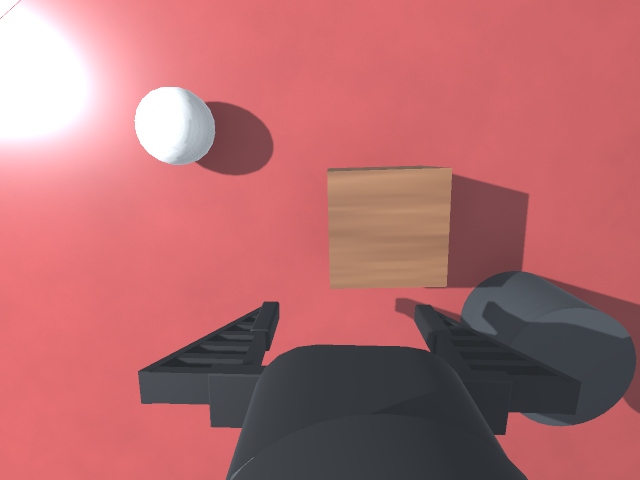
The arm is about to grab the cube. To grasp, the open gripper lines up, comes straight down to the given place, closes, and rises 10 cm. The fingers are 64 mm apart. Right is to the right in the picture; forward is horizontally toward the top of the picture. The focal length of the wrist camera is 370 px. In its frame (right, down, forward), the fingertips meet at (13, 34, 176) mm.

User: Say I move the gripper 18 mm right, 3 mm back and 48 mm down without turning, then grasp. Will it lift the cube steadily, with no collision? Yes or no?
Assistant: No
